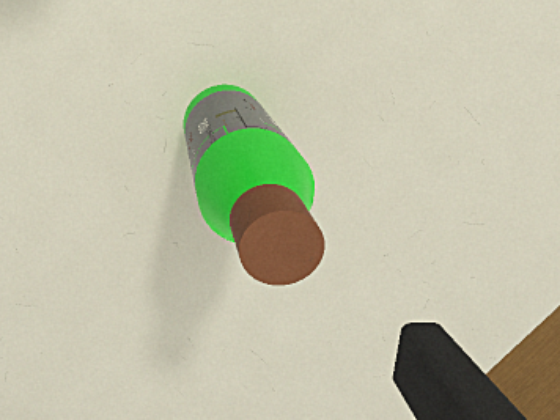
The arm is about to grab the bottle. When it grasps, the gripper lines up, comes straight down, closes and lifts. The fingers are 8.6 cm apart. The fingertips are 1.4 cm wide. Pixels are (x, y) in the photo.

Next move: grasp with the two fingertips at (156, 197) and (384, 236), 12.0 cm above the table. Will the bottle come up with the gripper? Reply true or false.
true
